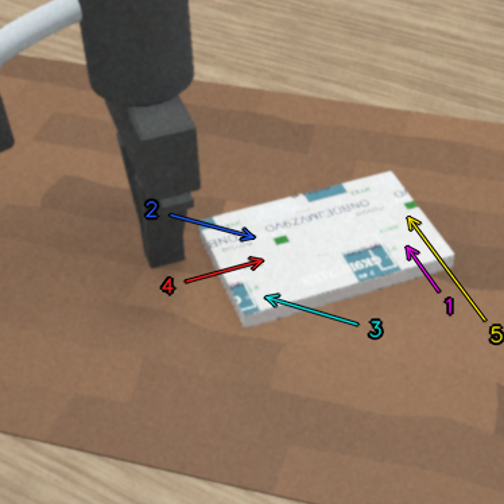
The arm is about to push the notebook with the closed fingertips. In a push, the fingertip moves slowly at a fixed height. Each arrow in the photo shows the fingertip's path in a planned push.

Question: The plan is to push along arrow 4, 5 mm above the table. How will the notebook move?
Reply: It slides along with almost no turn.
